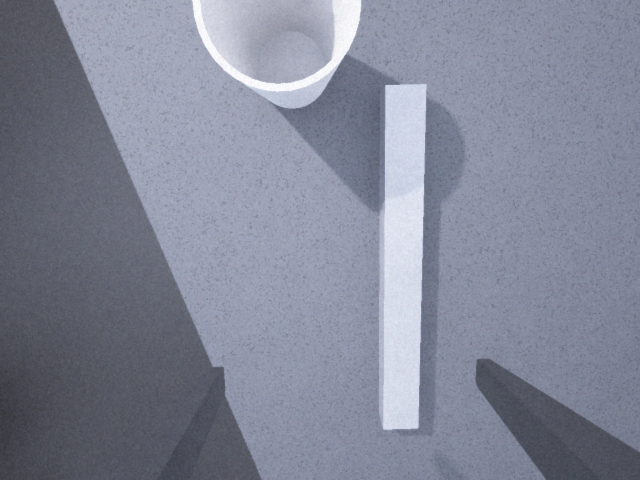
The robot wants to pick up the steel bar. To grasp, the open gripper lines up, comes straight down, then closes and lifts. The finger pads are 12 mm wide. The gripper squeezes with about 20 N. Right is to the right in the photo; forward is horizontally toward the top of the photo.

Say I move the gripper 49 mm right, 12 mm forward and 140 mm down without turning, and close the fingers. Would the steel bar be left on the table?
No

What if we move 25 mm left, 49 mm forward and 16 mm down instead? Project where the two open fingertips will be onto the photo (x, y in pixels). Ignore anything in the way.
(172, 252) and (410, 245)

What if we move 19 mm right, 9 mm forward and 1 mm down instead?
(272, 354) and (523, 347)
